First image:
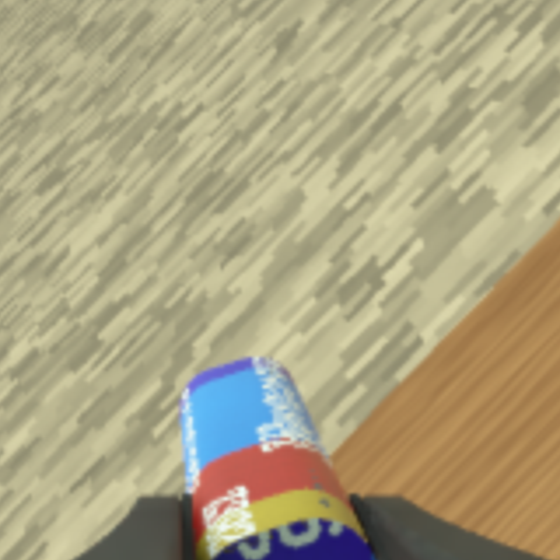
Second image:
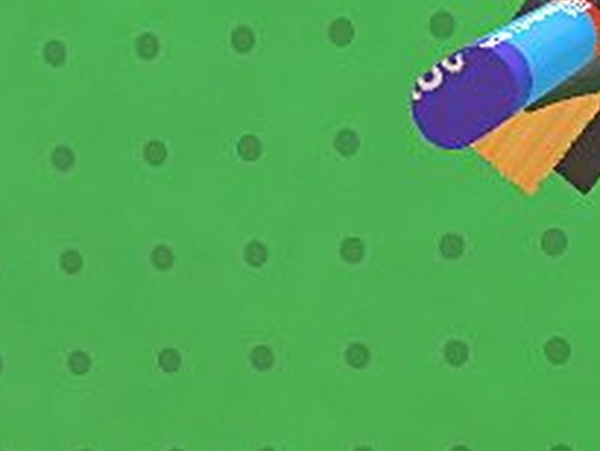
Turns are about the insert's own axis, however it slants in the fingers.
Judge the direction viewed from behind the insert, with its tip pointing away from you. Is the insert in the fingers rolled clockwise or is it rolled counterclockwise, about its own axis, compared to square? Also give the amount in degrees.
17 degrees counterclockwise

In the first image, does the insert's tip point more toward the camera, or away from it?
away
